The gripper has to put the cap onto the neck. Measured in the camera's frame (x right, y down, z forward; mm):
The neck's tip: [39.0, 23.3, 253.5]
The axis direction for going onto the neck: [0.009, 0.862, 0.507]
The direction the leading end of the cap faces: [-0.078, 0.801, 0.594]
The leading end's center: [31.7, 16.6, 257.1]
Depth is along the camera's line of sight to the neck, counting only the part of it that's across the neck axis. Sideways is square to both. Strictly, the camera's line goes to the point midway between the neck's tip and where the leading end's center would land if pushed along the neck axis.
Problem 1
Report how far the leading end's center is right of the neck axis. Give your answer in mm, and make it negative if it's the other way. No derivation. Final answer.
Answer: -8
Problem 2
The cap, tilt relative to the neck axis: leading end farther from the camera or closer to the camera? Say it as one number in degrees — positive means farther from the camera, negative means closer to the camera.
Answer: 5
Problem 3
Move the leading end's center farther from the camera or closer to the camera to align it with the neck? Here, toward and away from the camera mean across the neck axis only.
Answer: Closer
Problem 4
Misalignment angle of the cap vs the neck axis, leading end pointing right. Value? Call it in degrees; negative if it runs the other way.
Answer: -6
